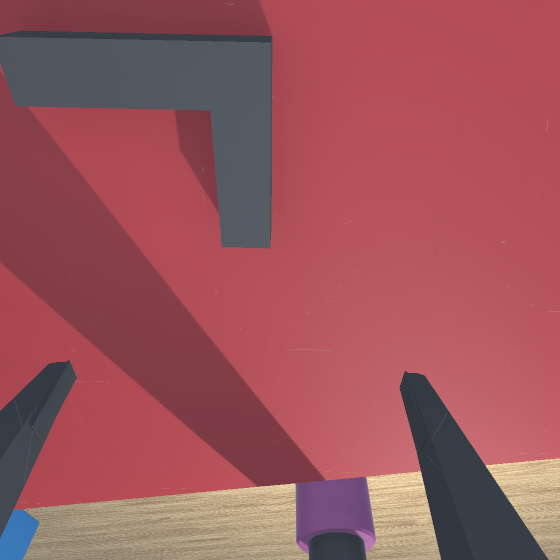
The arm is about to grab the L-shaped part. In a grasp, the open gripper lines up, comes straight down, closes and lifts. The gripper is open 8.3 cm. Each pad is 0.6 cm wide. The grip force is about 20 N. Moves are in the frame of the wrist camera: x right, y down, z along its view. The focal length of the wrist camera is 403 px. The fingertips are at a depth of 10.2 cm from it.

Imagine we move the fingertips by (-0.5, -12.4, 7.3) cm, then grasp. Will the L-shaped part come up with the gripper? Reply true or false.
false

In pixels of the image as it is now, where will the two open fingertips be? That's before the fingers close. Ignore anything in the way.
(148, 45) and (338, 51)

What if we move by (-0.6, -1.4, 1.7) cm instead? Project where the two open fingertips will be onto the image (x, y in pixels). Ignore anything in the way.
(83, 307) and (364, 316)

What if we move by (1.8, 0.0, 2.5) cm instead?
(172, 351) and (437, 360)

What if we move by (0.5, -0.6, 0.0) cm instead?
(91, 344) and (419, 354)

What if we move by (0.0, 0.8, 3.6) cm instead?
(127, 369) and (369, 376)
